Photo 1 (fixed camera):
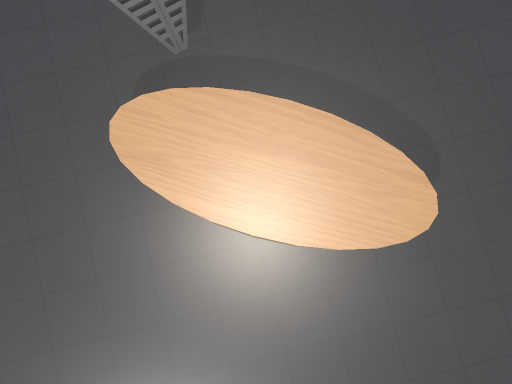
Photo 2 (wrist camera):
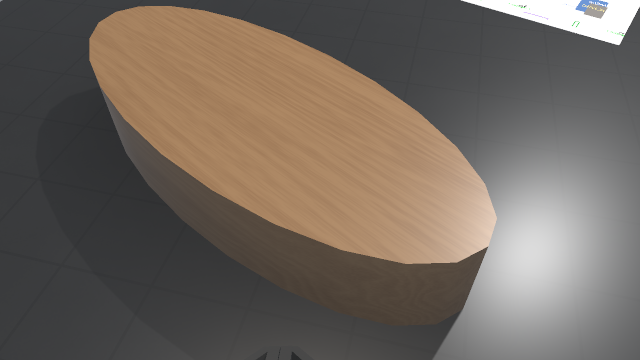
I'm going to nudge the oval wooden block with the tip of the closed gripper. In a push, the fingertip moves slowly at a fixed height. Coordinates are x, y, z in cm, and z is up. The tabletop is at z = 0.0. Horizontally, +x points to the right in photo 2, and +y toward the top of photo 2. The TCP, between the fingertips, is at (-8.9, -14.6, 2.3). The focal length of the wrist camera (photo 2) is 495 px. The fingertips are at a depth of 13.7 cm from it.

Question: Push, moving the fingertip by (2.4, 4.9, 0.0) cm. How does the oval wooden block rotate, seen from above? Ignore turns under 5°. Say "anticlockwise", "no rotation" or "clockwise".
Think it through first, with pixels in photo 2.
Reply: The push goes from (281, 353) to (357, 216).
In photo 2, it goes mostly up.
The center of mass is at (258, 134). Projected to the push's height, it's at (257, 126).
The push's line passes right of the center of mass.
Pushing up, right of the center of mass, turns it counterclockwise.
Answer: anticlockwise

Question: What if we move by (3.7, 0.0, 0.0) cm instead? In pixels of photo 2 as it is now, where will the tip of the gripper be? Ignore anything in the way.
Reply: (413, 353)

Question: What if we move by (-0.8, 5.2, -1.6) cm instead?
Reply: (270, 238)

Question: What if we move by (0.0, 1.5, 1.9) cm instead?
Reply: (279, 270)
